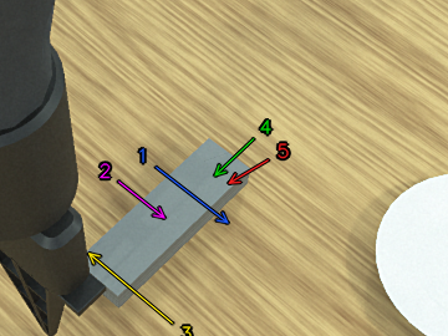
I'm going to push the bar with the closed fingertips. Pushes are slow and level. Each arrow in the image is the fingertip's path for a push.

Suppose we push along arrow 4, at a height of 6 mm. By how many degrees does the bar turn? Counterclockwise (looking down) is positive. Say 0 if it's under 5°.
0
